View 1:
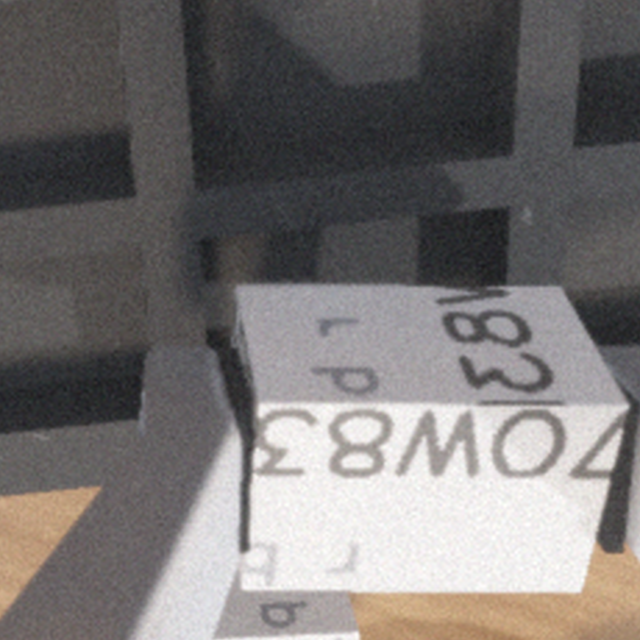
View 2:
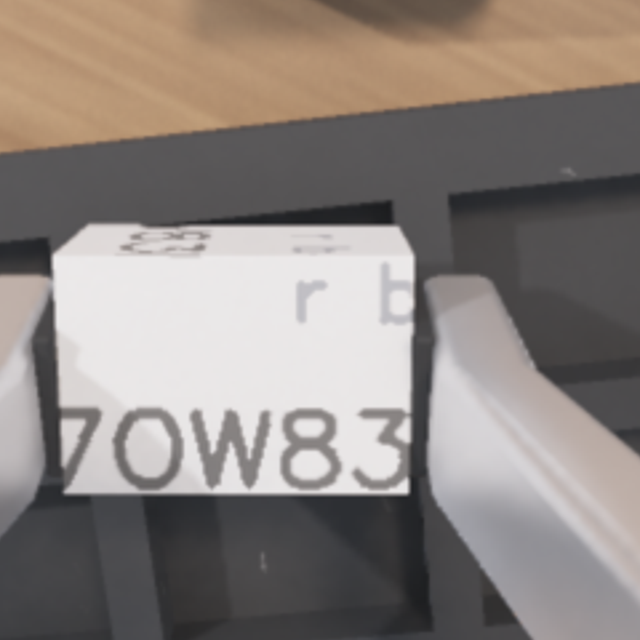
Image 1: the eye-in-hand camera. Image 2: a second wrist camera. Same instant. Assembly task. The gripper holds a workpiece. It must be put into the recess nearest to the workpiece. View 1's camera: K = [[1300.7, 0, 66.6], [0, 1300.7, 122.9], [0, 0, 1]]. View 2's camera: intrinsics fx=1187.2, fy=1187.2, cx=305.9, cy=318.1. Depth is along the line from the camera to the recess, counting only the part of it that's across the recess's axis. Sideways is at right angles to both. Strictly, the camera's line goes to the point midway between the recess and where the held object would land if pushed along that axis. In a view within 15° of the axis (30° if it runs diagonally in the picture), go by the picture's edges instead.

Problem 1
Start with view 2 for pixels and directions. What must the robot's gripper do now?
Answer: Twist the workpiece 7 degrees counterclockwise, as seen from its rear end. Move the workpiece 1 mm right and 1 mm toward the bottom of the picture. Then push it straight in.
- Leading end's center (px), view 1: [384, 375]
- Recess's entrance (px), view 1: [355, 313]
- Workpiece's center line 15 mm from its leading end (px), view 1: [410, 453]
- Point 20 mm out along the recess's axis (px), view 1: [390, 406]
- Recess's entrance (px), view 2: [258, 316]
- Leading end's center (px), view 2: [244, 331]
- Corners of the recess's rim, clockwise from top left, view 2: [101, 230], [392, 199], [412, 399], [131, 427]
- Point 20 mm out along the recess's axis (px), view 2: [248, 350]
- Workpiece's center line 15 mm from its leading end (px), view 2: [238, 359]
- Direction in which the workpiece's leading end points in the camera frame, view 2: [0.00, -0.22, 0.97]
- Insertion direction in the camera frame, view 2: [0.03, -0.22, 0.97]
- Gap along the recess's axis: 13 mm
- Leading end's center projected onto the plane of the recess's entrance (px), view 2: [251, 310]
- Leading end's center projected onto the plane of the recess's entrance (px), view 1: [362, 318]
